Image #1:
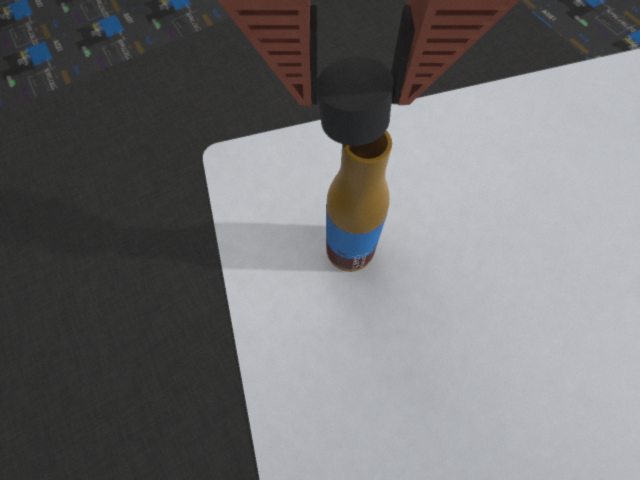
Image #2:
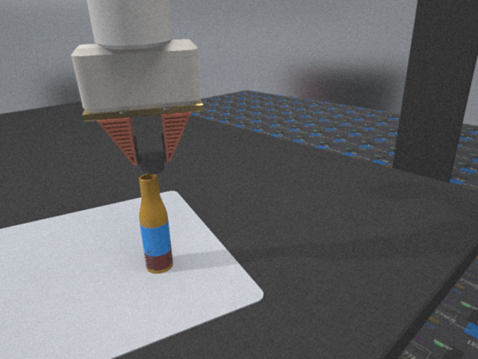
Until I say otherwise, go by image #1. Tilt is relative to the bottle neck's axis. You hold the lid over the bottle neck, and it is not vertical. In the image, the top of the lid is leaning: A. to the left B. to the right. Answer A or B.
A

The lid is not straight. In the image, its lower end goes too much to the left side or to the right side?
right

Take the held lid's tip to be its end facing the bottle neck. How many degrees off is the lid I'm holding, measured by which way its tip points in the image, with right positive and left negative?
5°

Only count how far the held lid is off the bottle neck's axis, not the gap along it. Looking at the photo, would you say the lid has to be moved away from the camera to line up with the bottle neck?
No

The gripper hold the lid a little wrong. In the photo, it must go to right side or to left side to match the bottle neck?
Right side

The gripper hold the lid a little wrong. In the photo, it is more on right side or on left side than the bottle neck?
Left side

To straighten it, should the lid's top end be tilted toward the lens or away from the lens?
Toward the lens, 4 degrees.

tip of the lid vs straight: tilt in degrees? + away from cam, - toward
-4°

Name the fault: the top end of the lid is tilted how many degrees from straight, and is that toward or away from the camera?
4 degrees away from the camera
